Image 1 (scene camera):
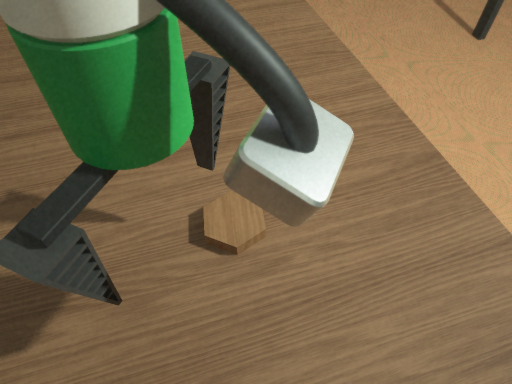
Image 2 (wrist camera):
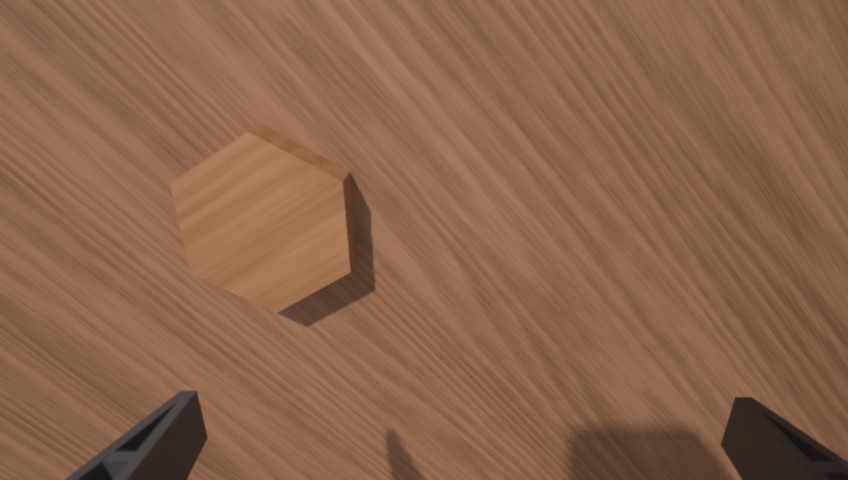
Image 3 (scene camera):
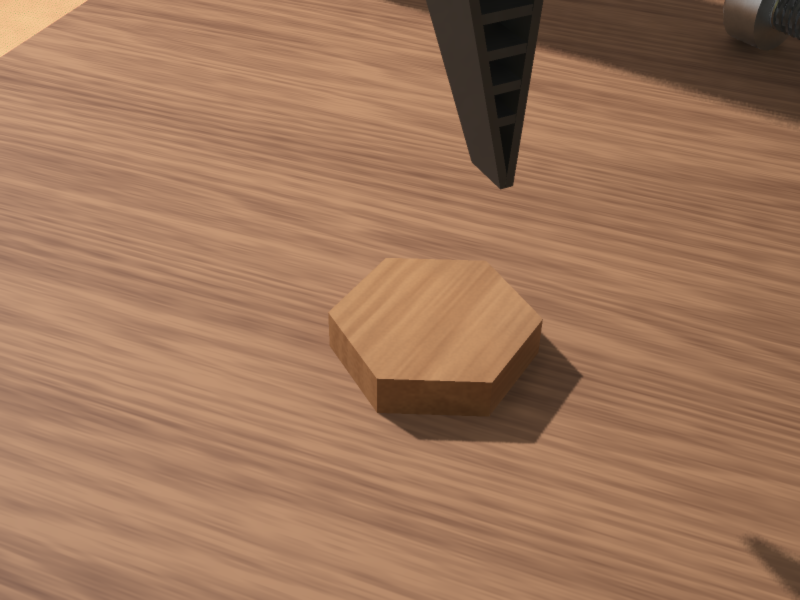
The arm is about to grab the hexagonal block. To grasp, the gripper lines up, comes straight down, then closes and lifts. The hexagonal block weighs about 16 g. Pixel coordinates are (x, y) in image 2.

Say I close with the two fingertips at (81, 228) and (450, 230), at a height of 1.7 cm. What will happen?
The fingers miss it, and close on air.
